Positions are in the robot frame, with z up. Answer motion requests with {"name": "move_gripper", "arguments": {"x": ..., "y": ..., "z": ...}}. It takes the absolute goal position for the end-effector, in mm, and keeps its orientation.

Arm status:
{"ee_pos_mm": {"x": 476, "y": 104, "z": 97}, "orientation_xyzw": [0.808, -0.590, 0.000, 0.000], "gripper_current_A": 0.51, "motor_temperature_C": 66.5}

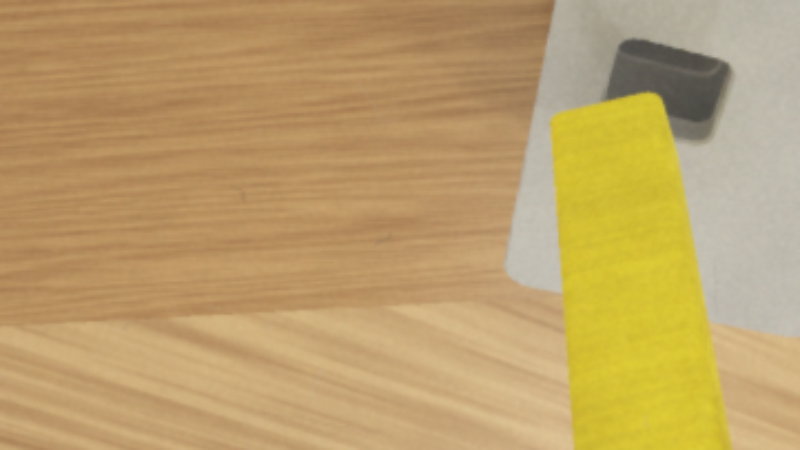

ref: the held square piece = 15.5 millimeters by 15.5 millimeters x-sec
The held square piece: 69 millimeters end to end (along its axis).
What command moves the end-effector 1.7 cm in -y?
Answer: {"name": "move_gripper", "arguments": {"x": 476, "y": 87, "z": 97}}
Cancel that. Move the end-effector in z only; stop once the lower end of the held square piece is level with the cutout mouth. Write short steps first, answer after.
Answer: Now at {"x": 476, "y": 104, "z": 97}
Move by {"x": 0, "y": 0, "z": -7}
x: 476 + 0 = 476
y: 104 + 0 = 104
z: 97 - 7 = 90
So: {"name": "move_gripper", "arguments": {"x": 476, "y": 104, "z": 90}}
